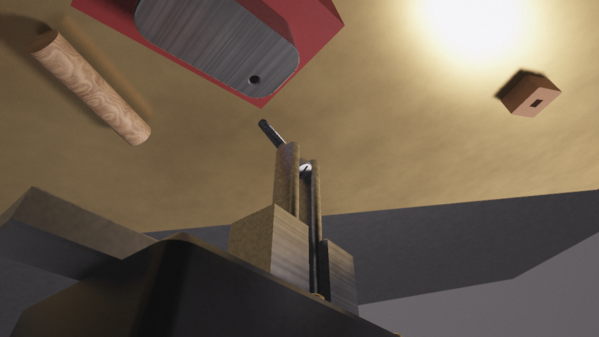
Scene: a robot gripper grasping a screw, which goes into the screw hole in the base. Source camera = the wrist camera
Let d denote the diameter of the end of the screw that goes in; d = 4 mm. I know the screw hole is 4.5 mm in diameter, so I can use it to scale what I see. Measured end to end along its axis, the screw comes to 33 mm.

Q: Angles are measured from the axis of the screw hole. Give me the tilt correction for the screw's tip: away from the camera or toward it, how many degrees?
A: Toward the camera, 7°
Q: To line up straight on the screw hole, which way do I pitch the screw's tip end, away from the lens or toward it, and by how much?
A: Toward the lens, 7°
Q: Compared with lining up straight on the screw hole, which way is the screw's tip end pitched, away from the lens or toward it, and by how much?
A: Away from the lens, 7°
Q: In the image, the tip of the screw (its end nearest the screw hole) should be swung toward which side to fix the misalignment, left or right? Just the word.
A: right
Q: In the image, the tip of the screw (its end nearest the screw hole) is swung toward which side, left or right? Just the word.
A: left
